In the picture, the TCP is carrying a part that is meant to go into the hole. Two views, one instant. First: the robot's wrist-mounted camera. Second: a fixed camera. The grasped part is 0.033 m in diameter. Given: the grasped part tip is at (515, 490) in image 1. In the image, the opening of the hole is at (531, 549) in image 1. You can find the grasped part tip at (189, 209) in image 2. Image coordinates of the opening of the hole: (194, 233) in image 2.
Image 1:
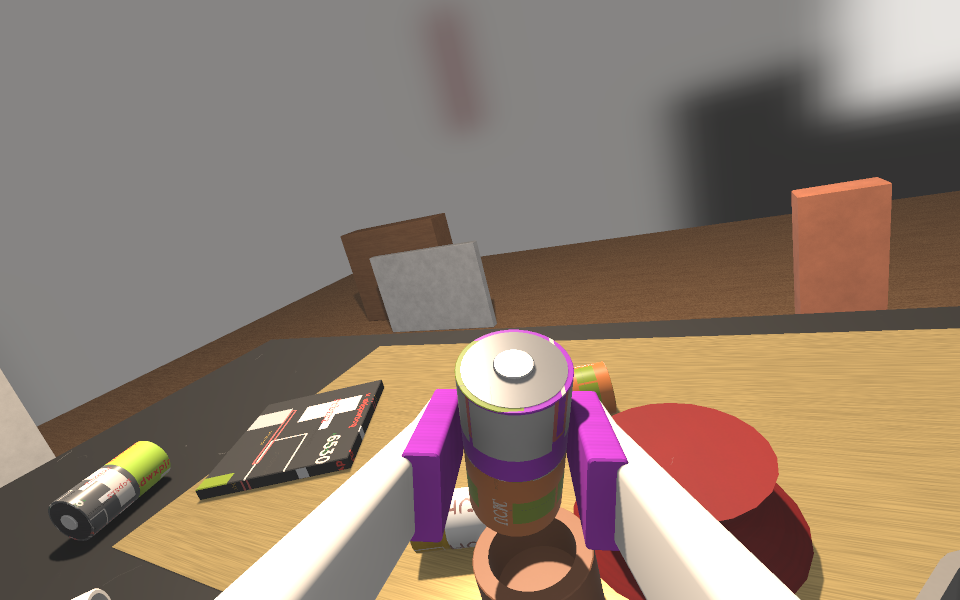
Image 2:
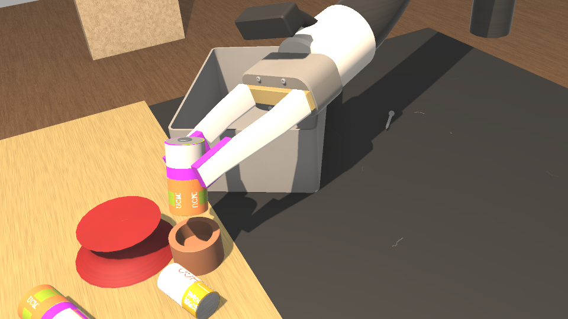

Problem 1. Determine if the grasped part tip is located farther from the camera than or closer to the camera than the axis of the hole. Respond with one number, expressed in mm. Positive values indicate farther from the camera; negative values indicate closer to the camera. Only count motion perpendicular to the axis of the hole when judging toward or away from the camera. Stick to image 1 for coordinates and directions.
0.0
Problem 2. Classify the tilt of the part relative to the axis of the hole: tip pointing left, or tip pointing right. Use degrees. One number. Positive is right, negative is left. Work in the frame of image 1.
-8
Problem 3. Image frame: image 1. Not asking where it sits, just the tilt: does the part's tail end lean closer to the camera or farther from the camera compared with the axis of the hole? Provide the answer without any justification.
closer
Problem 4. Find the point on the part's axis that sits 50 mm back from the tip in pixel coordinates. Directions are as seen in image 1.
(514, 393)
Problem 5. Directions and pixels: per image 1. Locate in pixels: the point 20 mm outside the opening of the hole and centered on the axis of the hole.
(520, 507)
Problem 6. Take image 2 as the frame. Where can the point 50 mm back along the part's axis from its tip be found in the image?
(185, 153)
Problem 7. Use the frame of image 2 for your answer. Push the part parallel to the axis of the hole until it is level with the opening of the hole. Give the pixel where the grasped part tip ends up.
(194, 233)
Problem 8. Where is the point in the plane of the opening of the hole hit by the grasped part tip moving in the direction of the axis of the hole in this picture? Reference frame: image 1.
(530, 549)
